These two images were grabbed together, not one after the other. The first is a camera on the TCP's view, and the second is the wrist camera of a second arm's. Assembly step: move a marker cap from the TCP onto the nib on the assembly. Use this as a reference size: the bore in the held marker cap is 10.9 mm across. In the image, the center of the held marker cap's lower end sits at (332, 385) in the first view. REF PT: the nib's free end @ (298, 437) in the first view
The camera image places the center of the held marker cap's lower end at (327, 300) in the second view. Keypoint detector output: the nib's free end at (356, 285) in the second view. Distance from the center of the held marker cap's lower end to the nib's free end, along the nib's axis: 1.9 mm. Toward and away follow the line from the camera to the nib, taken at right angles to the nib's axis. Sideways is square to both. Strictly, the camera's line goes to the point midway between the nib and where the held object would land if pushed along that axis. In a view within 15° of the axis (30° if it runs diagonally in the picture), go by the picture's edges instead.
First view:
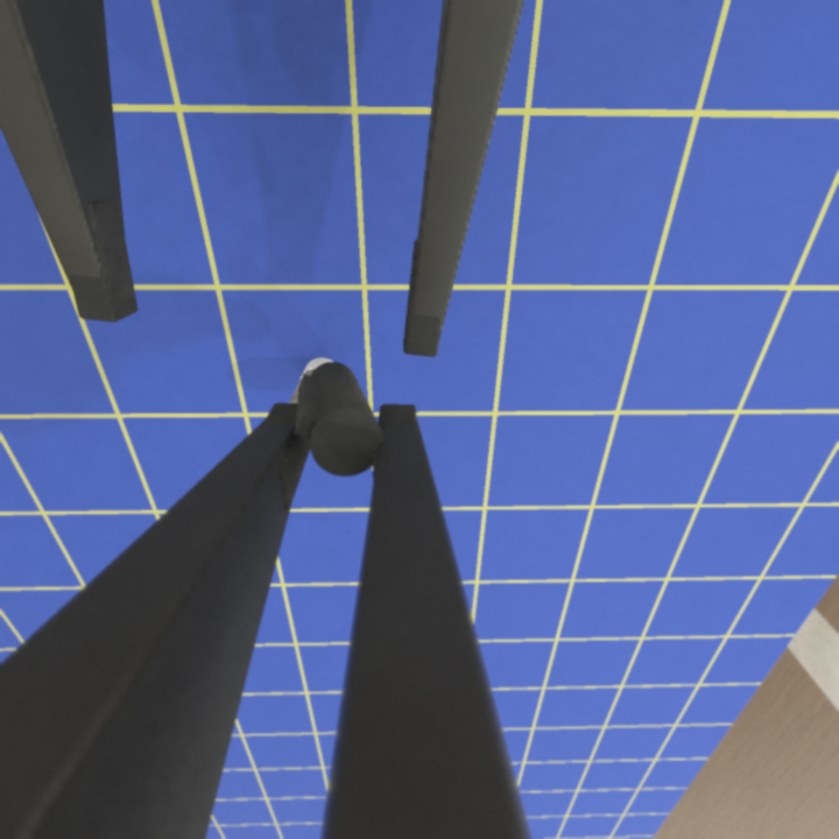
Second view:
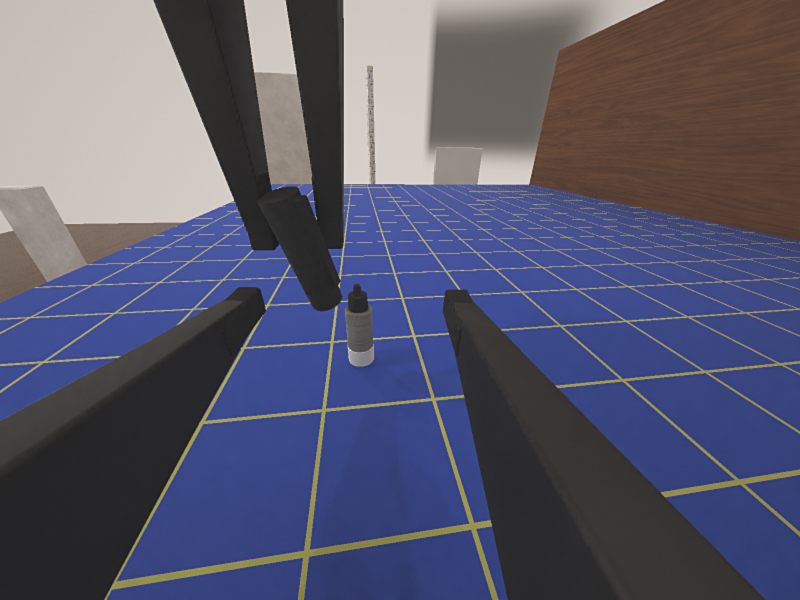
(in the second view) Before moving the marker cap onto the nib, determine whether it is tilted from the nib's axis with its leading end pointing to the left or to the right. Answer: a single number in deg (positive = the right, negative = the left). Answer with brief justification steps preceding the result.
Leading end at (327, 300)
30 mm back along its center line: (297, 236)
If it were straight, that would be at (318, 227)
The difference has a component of 20.4 px to the left
At about 2.99 px/mm, that's 20.4 / 2.99 = 6.8 mm
Its back end leans asin(6.8 / 30) = 13° that way, so its leading end points to the right
Final answer: 13
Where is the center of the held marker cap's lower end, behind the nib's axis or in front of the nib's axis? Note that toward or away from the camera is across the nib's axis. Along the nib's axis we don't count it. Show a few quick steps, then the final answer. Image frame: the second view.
The second view: leading end at (327, 300), nib at (356, 285)
The first view: leading end at (332, 385), nib at (298, 437)
Let g be the gap along the axis, d the offset away from the second view's camera, and s the offset to the right in the second view
s ≈ -13.3 mm
In the second view it looks -5.8 mm out along the axis: 0.9 g + 0.43 d + 0.02 s = -5.8
In the first view it looks 3.3 mm across the axis (right is positive): 0.49 d - 0.87 s = 3.3
Solving: g = 1.9 mm, d = -16.9 mm
Final answer: in front
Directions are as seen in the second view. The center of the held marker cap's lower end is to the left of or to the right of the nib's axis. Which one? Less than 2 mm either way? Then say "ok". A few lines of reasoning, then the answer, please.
Leading end at (327, 300), nib at (356, 285)
Gap along the axis ≈ 1.9 mm
Pushed straight on, it lands at (327, 304)
Its miss has a component of 30.5 px to the left
Scale that way ≈ 2.29 px/mm
Offset = 30.5 / 2.29 = 13.3 mm
Final answer: left
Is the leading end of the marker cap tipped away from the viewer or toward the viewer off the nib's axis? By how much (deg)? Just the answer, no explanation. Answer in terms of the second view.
11° away
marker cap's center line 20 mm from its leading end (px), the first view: (338, 405)
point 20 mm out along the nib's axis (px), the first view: (281, 480)
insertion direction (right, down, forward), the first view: [-0.02, -0.50, 0.86]
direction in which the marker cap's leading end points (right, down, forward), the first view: [-0.24, -0.31, 0.92]
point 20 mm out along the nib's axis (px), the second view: (354, 244)
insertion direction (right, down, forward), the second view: [-0.02, 0.88, 0.48]
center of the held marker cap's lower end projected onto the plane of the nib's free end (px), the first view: (333, 382)
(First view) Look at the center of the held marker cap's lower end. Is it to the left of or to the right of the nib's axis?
right
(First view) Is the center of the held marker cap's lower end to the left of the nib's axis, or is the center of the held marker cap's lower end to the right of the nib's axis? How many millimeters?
3.8 mm right
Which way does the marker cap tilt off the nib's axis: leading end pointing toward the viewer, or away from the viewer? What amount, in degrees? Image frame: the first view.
16° away
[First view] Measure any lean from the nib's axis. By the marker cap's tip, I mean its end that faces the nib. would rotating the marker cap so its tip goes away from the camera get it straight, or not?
no
